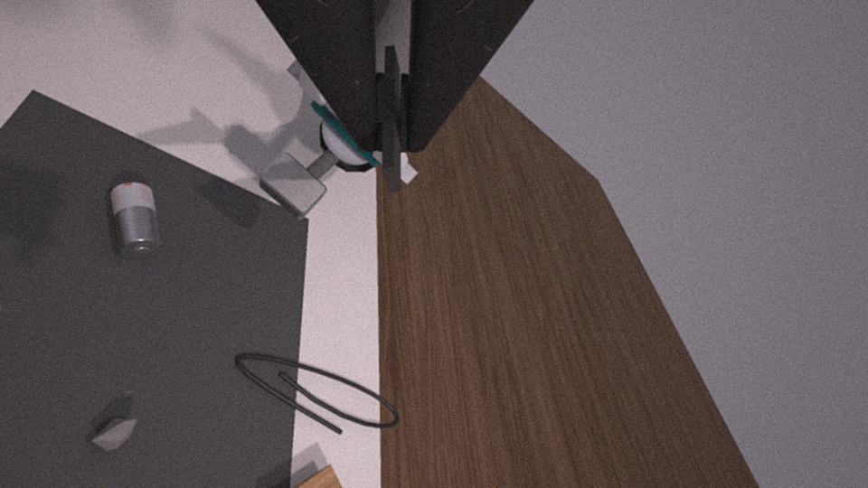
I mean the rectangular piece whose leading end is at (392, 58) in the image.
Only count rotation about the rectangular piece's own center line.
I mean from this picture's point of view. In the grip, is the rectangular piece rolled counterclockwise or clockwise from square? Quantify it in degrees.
counterclockwise, 13°
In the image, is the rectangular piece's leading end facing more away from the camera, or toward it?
away
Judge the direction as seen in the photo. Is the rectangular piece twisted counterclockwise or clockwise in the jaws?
counterclockwise
